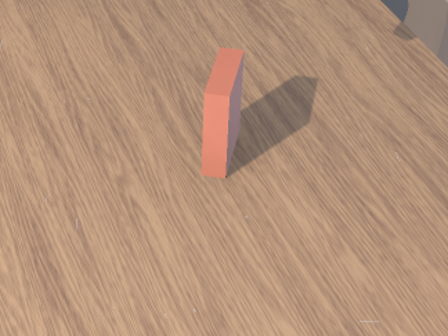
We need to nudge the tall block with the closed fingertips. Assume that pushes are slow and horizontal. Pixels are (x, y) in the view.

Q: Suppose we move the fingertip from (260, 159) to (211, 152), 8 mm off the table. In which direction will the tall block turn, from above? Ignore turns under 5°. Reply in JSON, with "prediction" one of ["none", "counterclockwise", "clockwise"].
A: {"prediction": "clockwise"}
